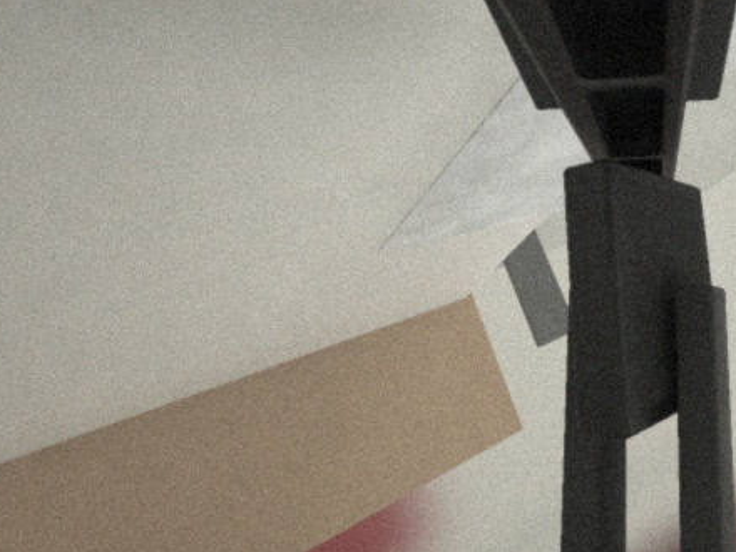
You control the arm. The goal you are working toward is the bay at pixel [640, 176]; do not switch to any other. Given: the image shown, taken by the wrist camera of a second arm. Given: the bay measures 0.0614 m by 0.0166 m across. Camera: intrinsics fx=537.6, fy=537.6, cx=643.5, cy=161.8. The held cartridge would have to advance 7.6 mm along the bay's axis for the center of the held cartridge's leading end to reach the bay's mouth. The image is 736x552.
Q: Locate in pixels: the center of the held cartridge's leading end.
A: (640, 178)
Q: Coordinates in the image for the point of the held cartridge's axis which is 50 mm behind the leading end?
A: (656, 352)
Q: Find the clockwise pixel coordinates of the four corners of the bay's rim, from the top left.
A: (611, 160), (663, 157), (662, 188), (623, 190)
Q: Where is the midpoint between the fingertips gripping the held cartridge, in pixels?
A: (649, 287)
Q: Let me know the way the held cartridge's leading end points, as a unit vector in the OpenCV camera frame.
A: [-0.09, -0.97, 0.24]
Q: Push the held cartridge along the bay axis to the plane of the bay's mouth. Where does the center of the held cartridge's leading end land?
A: (639, 154)
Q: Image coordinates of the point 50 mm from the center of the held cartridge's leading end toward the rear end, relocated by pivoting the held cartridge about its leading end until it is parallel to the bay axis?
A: (649, 351)
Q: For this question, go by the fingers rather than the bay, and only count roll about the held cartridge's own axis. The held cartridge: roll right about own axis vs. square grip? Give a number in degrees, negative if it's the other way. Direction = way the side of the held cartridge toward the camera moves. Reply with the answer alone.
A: -13
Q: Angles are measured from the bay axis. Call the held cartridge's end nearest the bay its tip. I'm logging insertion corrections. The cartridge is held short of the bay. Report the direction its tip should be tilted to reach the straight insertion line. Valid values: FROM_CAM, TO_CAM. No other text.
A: TO_CAM
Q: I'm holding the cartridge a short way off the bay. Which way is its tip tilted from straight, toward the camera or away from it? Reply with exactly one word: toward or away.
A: away
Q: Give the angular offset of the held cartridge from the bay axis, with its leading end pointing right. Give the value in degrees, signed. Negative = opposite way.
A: -2
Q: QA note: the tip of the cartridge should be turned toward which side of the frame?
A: Right
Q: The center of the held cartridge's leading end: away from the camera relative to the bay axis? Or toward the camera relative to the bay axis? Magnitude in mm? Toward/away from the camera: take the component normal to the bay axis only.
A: Unclear from this view: probably between 47 mm toward and 32 mm toward. I'd look again from closer, or from another side.
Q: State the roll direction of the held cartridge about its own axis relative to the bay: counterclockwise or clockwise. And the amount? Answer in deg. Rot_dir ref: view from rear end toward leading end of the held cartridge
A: counterclockwise, 28°
